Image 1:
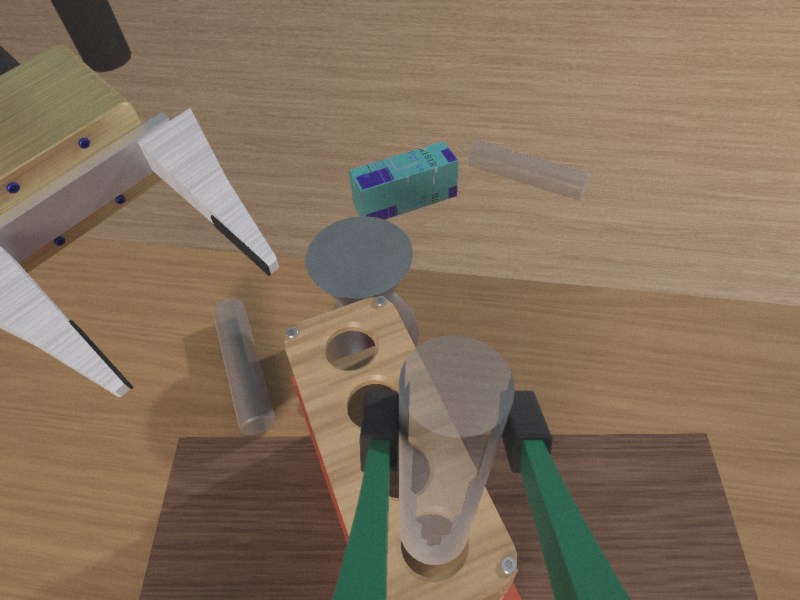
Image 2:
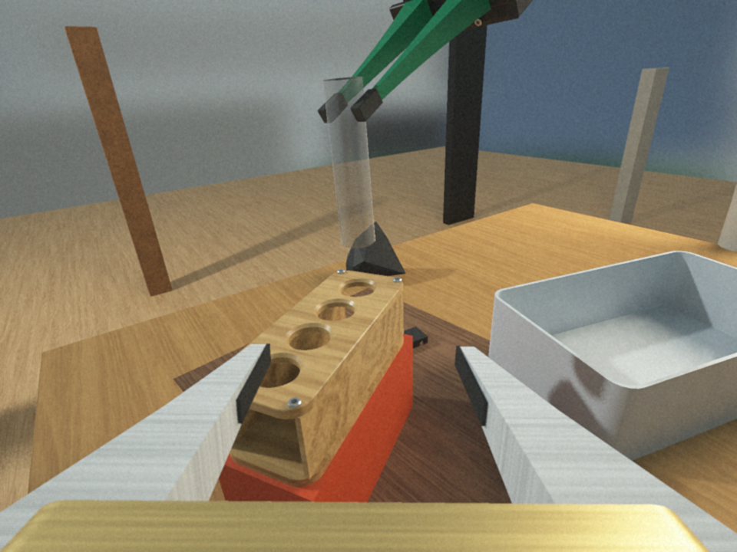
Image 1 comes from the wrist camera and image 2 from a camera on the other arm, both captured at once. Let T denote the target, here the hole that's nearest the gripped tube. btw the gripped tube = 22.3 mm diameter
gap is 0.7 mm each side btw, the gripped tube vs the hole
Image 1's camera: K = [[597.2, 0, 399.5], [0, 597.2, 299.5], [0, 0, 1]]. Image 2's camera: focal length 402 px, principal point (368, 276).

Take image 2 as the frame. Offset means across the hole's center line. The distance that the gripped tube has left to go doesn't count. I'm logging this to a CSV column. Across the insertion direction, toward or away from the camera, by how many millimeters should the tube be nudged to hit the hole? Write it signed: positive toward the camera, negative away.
3.0
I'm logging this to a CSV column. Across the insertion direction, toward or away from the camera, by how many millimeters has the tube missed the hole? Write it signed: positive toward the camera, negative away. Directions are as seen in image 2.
-3.0
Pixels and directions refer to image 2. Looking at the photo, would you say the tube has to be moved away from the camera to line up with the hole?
No
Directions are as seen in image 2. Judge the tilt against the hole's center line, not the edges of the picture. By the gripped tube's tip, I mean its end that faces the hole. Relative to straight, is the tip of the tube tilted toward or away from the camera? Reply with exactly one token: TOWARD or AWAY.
TOWARD
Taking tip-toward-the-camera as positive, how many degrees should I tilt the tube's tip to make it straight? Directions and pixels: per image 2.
-2 degrees
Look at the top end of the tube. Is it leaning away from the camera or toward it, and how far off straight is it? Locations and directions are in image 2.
Away from the camera, 2 degrees
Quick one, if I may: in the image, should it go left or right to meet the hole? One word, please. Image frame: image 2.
left
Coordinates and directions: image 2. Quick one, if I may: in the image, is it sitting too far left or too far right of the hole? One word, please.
right
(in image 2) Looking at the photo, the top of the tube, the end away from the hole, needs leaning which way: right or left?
right
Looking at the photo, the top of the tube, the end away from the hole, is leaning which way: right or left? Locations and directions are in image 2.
left
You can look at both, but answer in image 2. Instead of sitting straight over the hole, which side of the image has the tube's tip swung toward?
Right
